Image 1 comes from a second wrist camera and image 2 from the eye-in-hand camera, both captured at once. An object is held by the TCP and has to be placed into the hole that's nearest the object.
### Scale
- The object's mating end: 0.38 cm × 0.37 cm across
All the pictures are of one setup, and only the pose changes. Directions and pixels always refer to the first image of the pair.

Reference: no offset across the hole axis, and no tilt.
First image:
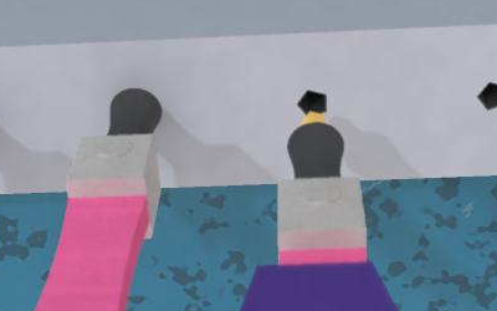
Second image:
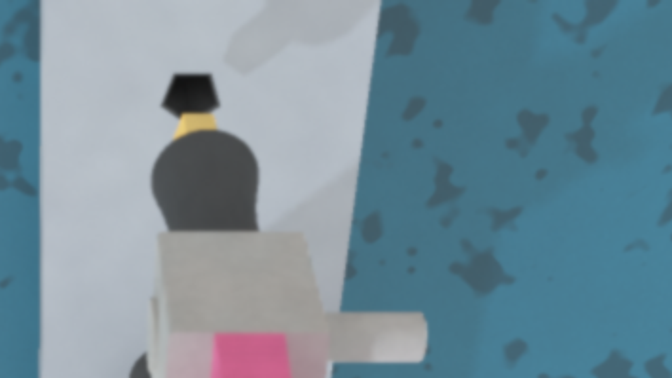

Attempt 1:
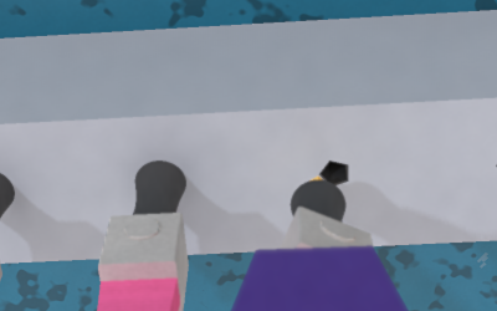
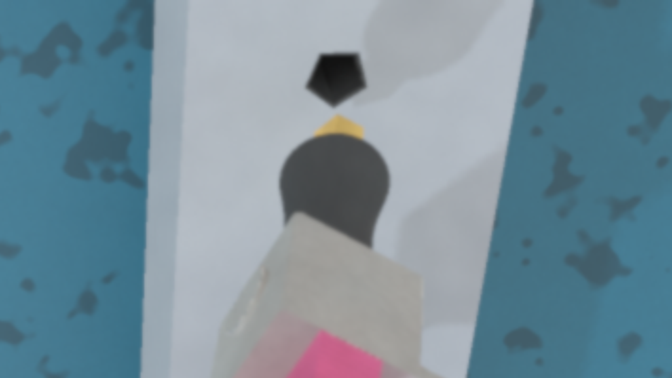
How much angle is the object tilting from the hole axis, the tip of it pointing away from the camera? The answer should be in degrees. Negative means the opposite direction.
11
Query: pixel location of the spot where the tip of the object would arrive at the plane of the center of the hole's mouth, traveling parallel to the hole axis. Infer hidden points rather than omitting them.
(315, 174)

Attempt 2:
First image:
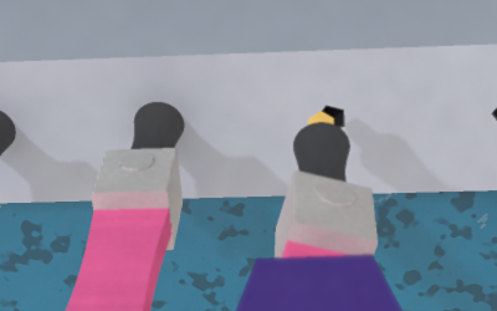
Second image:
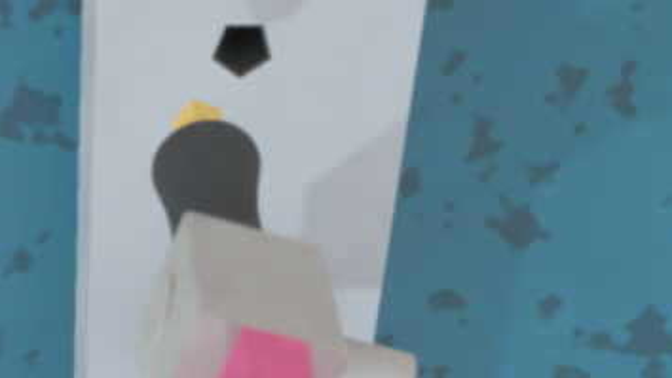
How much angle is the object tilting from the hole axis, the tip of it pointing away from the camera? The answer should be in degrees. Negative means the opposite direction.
0
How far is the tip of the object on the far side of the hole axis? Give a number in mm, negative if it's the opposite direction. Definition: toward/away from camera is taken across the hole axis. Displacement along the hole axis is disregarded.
-4.2
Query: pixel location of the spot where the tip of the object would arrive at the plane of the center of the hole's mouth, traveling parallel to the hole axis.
(320, 95)

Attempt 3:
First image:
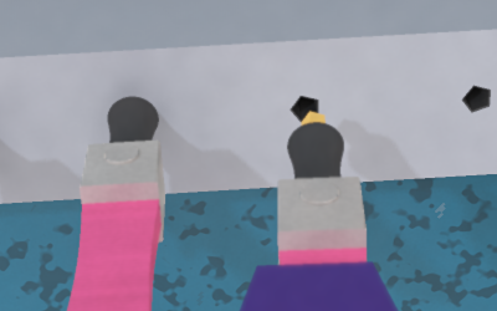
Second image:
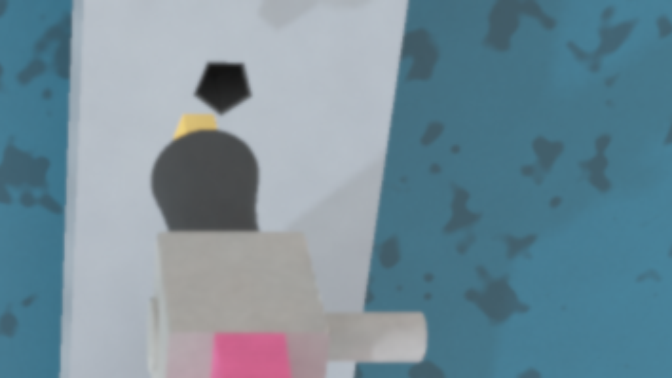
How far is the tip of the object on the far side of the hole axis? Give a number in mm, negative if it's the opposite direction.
-3.0
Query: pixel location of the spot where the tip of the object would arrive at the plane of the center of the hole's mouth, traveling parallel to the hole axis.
(307, 91)
